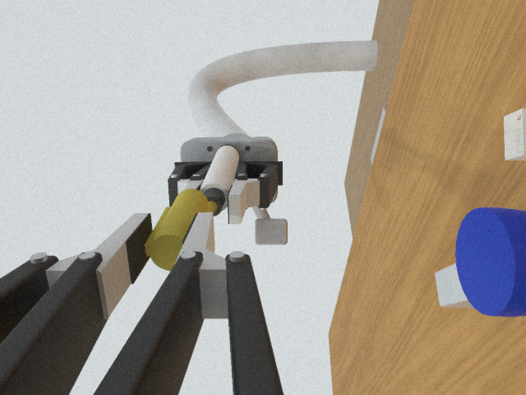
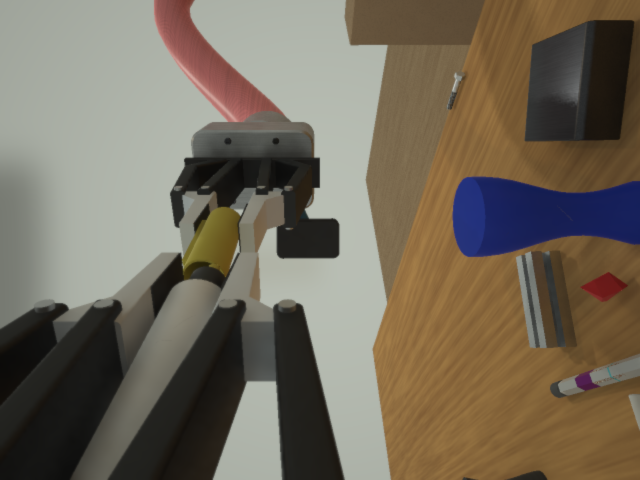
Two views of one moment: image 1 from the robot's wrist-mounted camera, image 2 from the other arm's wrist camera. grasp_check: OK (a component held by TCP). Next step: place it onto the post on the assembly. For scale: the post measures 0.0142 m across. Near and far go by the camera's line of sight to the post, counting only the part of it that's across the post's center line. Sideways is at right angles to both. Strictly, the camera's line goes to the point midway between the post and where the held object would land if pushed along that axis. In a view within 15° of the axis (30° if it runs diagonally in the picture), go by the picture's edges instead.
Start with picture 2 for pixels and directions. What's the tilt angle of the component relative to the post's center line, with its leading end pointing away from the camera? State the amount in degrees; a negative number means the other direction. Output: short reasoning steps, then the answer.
Leading end at (203,277)
30 mm back along its center line: (218,240)
If it were straight, that would be at (219,242)
The difference has a component of 1.6 px nearer to the camera
At about 1.87 px/mm, that's 1.6 / 1.87 = 0.9 mm
Its tail end leans asin(0.9 / 30) = 2° that way, so its leading end points further from the camera
So: +2
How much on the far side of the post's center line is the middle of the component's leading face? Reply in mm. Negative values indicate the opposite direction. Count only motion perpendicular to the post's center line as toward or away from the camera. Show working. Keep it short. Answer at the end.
Picture 2: leading end at (203,277), post at (214,268)
Picture 1: leading end at (192,203), post at (209,213)
Let g be the gap along the axis, d the offset away from picture 2's camera, and s the offset to the right in picture 2
s ≈ -2.4 mm
In picture 2 it looks -4.7 mm out along the axis: 0.56 g - 0.83 d - 0.01 s = -4.7
In picture 1 it looks -10.0 mm across the axis (right is positive): -0.71 d + 0.71 s = -10.0
Solving: g = 8.9 mm, d = 11.7 mm
So: +11.7
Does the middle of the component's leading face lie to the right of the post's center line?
No
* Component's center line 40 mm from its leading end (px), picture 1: (174,243)
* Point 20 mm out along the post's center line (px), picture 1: (203,229)
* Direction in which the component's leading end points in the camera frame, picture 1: [0.00, -0.40, 0.92]
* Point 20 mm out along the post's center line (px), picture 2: (224,243)
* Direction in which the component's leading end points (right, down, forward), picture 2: [0.00, 0.49, -0.87]
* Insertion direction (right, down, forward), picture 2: [0.00, 0.46, -0.89]
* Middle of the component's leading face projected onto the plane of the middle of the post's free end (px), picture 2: (198,290)
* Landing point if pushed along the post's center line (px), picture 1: (195,197)
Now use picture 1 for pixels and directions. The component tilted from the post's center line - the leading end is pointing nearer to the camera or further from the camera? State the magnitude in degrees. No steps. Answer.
Nearer, 2°
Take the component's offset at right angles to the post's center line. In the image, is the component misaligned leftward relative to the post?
Yes
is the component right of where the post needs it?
no
